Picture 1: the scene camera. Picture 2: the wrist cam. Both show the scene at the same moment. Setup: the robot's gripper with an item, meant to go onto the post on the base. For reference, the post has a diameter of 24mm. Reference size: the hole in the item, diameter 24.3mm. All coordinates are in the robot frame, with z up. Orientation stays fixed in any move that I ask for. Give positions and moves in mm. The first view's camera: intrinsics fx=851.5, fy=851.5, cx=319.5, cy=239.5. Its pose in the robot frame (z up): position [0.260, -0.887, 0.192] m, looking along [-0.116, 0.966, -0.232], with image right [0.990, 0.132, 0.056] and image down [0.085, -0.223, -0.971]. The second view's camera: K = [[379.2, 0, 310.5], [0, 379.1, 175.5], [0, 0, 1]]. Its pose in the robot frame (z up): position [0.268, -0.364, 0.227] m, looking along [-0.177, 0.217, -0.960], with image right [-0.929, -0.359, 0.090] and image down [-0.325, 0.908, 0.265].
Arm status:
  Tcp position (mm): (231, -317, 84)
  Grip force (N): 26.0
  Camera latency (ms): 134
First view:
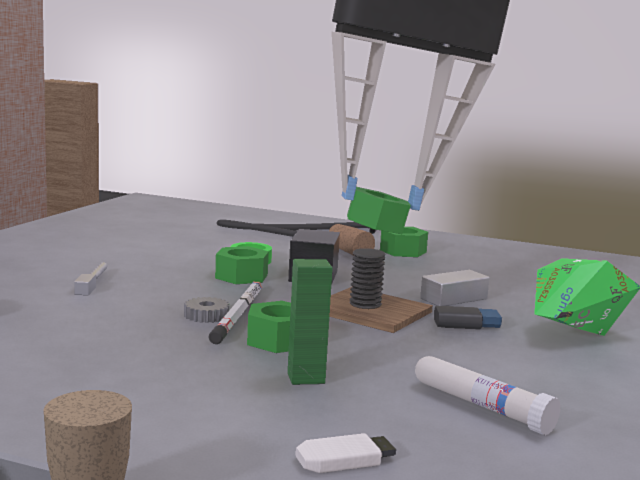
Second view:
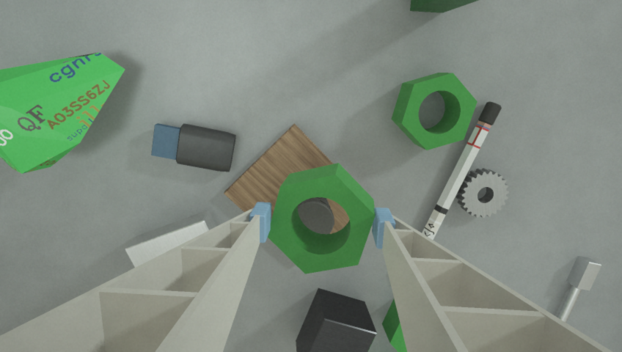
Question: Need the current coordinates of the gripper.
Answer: (231, -317, 84)
